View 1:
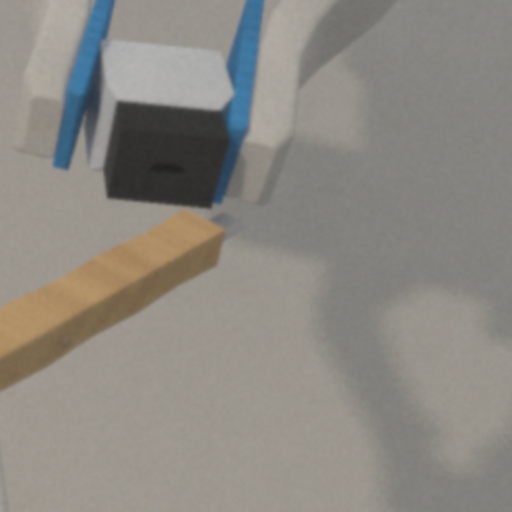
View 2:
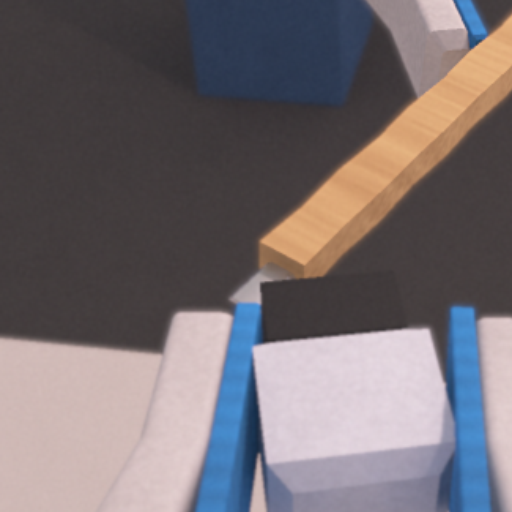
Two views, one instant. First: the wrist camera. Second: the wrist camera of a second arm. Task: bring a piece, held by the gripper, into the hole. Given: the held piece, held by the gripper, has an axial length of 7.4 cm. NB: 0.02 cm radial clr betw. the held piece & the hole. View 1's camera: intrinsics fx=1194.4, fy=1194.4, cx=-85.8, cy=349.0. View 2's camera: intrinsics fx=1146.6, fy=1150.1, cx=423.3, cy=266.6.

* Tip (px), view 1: [232, 219]
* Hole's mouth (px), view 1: [167, 169]
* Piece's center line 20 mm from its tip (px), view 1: [128, 277]
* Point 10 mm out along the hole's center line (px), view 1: [176, 213]
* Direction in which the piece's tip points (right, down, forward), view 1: [0.72, -0.38, 0.57]
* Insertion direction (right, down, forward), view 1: [0.06, -0.61, 0.79]
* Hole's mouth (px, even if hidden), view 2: [327, 310]
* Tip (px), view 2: [243, 305]
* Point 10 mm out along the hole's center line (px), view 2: [314, 241]
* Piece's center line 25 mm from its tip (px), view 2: [376, 179]
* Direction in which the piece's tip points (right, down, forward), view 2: [-0.52, 0.57, -0.64]
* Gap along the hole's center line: 4.7 mm
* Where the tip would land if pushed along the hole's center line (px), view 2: [247, 339]
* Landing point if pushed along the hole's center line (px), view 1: [226, 198]
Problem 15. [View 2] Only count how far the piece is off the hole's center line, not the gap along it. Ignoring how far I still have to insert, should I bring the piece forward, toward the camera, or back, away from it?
I should bring it forward.
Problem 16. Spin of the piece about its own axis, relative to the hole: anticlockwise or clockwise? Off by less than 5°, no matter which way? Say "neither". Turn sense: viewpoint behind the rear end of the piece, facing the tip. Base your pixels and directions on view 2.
neither
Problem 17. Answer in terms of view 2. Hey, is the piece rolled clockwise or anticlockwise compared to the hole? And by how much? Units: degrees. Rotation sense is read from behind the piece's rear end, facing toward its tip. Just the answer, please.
Anticlockwise, 2°
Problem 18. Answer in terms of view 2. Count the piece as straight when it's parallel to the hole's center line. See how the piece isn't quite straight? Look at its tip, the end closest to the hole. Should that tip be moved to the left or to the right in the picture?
Right
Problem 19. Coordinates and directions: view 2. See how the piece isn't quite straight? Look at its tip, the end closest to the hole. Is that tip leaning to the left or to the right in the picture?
Left
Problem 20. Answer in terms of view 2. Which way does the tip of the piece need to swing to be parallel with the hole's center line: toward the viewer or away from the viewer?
Away
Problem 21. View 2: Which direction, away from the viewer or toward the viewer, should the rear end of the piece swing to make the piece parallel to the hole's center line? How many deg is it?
Toward, 5°
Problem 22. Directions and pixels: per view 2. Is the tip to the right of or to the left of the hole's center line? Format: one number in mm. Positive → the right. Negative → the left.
-8.3
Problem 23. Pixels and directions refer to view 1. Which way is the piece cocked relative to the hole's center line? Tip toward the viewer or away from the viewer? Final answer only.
Away
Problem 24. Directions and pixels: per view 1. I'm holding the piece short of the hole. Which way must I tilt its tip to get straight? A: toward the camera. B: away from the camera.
A
